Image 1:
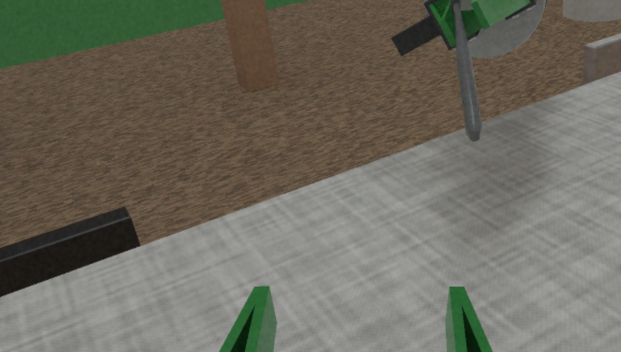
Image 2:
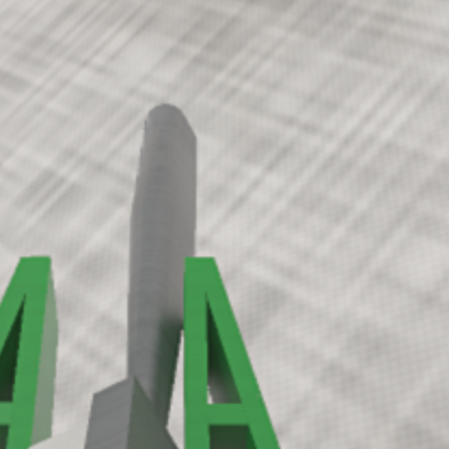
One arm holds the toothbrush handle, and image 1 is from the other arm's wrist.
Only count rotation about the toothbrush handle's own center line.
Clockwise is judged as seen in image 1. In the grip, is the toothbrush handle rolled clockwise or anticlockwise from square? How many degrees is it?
Clockwise, 28°
